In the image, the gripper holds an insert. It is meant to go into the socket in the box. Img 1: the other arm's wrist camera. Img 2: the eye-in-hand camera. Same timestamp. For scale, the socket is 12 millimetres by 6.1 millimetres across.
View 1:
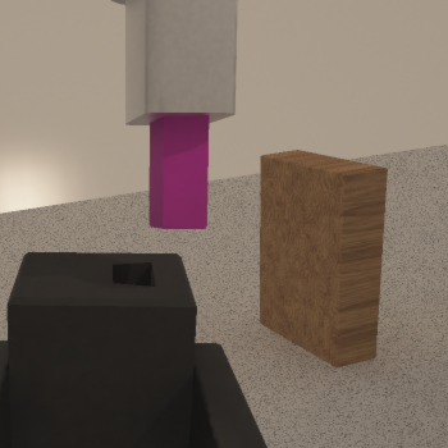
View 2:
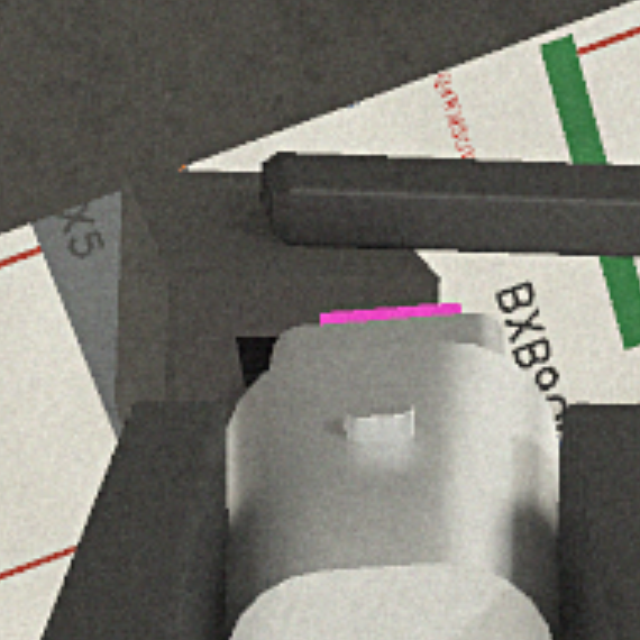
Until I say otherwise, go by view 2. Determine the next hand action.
Swing the insert's rear end 12° right, pivoting on its tip. Turn it 9° clockwise, as seen from its rear end. Move the insert 6.1 mm left and 5.2 mm down in the image. Then guide it straight in.
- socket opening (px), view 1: (133, 273)
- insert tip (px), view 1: (175, 227)
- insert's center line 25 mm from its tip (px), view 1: (177, 41)
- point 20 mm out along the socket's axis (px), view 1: (136, 138)
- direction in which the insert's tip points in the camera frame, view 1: [0.01, 0.99, 0.14]
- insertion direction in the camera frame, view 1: [0.00, 0.94, 0.35]
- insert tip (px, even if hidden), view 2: (393, 339)
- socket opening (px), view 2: (301, 371)
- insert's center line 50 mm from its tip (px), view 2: (391, 581)
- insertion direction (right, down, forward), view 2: [-0.15, -0.28, 0.95]
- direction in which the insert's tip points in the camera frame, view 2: [0.07, -0.29, 0.96]
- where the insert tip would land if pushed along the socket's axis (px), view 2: (371, 311)
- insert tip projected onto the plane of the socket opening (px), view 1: (172, 286)
